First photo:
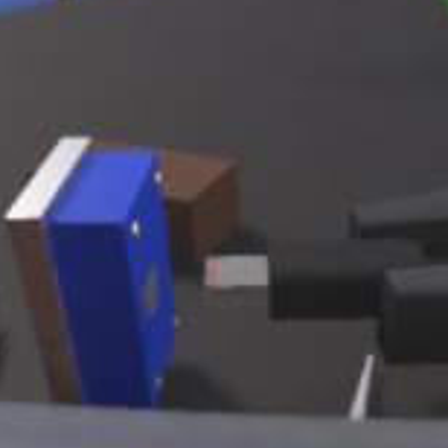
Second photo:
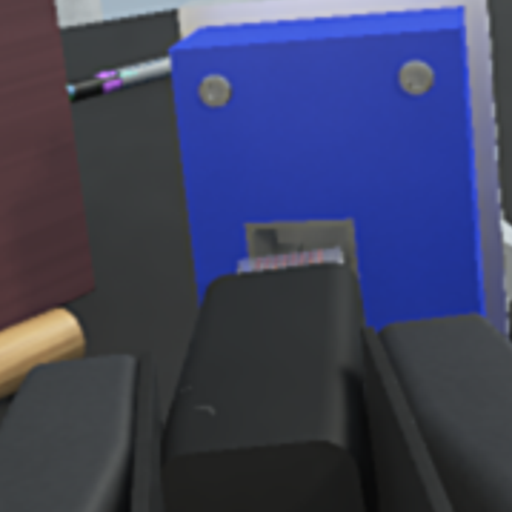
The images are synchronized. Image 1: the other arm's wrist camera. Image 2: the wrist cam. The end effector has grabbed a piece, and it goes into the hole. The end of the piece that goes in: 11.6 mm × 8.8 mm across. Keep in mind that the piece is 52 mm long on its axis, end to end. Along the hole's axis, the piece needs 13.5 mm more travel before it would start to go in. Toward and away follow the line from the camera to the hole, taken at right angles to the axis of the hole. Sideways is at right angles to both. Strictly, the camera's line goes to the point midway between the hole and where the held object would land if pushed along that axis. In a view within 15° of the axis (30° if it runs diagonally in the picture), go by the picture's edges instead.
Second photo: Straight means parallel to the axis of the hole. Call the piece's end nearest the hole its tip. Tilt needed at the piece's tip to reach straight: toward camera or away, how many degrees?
Toward, 2°
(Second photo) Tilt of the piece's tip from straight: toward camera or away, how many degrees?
Away, 2°
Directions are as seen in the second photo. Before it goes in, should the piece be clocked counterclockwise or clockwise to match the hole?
clockwise
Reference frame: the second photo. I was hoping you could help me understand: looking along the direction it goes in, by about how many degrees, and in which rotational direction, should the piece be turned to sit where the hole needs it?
3° clockwise
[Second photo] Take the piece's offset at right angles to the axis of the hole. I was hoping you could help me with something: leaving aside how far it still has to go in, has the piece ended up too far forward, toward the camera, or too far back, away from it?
forward
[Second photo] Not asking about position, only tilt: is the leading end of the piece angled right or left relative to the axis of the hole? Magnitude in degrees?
6° left
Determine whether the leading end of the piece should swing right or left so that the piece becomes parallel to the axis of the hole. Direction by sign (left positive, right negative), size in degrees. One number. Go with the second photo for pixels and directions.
-6
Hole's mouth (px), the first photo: (151, 289)
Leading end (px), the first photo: (206, 282)
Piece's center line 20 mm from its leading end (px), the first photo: (288, 280)
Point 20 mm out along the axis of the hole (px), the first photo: (232, 291)
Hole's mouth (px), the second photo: (301, 254)
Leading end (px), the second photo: (294, 280)
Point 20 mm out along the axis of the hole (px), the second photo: (275, 314)
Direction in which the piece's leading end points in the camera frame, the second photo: [0.12, -0.23, 0.97]
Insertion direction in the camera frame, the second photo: [0.23, -0.22, 0.95]
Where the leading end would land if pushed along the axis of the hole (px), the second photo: (310, 242)
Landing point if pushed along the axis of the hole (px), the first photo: (151, 281)
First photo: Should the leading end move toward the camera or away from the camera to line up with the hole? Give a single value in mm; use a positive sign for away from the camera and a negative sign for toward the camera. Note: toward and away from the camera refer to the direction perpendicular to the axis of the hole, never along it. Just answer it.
-0.2
